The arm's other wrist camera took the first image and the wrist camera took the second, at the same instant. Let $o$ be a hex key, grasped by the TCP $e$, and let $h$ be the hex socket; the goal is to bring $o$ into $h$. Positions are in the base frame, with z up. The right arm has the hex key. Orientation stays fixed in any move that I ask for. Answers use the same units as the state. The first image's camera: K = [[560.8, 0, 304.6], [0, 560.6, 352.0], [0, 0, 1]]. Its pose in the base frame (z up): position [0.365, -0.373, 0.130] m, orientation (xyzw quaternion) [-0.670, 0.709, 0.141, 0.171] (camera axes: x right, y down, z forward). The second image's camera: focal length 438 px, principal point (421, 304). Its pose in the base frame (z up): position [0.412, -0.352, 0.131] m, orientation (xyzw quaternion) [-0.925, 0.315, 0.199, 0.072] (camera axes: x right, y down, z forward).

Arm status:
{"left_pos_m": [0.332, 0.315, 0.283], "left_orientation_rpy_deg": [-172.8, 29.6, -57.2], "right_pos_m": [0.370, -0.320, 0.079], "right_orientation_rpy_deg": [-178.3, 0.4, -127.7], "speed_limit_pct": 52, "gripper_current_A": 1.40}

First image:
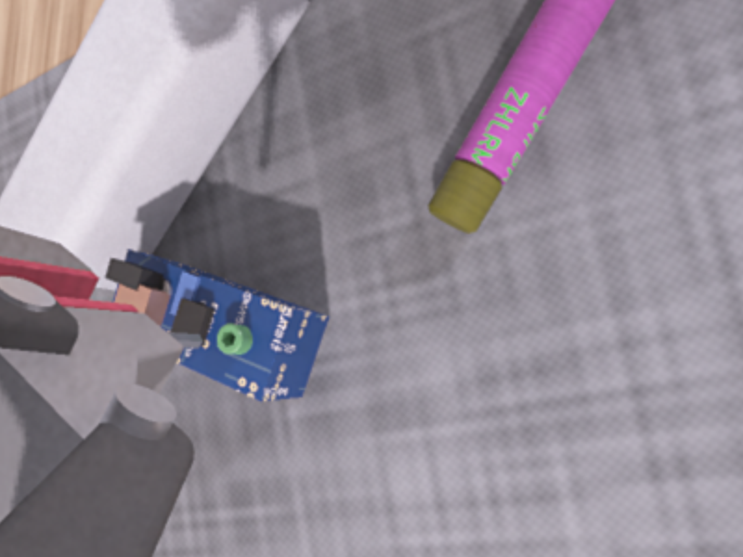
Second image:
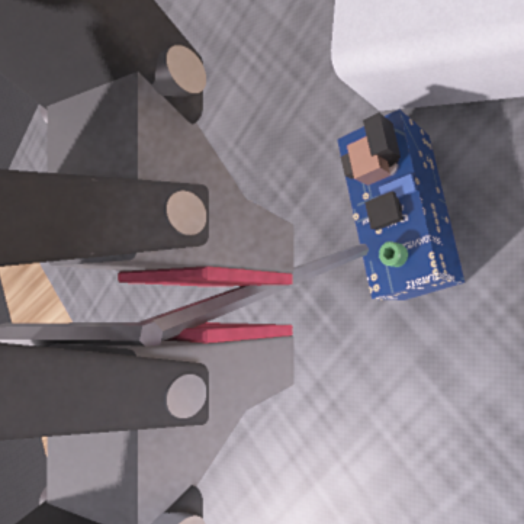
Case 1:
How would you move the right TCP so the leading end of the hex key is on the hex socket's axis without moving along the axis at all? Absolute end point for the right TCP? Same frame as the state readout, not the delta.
[0.371, -0.320, 0.079]
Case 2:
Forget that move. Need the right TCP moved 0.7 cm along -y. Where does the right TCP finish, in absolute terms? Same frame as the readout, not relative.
[0.370, -0.327, 0.079]
